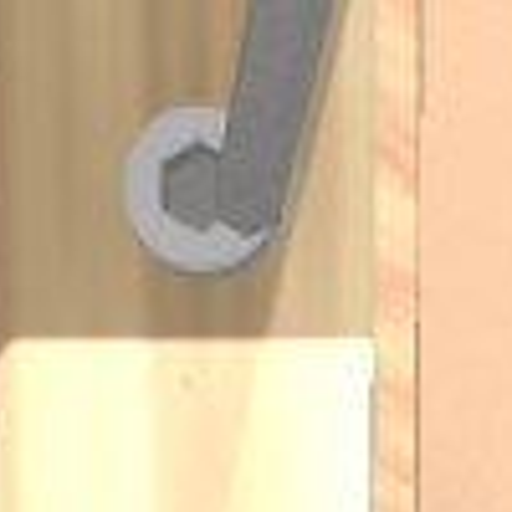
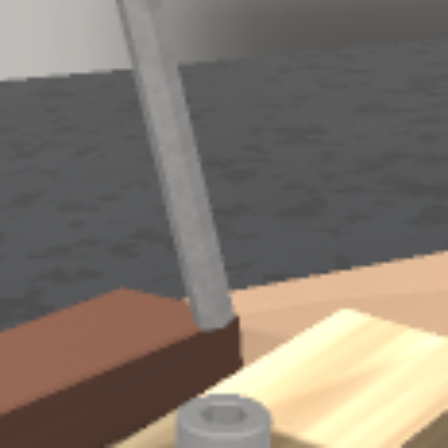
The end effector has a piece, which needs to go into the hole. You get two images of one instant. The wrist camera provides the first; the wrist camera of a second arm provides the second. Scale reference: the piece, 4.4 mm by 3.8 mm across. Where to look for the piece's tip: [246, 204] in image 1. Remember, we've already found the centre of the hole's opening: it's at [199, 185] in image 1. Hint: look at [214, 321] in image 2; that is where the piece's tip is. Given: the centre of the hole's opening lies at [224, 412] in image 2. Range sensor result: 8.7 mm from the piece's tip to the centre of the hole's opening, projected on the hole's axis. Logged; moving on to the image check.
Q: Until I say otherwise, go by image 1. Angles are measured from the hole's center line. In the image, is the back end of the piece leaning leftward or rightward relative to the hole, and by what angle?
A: Rightward, 8°

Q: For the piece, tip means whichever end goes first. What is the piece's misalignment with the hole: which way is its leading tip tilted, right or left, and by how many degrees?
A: Left, 8 degrees
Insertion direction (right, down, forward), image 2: [-0.09, 0.96, 0.25]
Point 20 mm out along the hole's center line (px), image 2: [235, 233]

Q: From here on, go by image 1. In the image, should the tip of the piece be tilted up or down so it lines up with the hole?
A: up

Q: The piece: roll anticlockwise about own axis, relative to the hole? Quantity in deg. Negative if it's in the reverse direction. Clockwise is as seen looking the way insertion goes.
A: 0
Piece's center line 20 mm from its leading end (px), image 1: [278, 55]
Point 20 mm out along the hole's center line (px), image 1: [176, 130]
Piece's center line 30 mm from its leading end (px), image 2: [153, 62]
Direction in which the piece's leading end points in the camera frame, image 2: [0.14, 0.91, 0.40]

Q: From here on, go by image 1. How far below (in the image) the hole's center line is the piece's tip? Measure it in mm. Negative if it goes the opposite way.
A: +2

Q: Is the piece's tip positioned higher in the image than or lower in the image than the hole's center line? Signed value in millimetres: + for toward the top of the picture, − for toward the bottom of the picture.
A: -2
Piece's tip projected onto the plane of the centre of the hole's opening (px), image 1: [253, 224]
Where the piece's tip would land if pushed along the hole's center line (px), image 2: [210, 396]
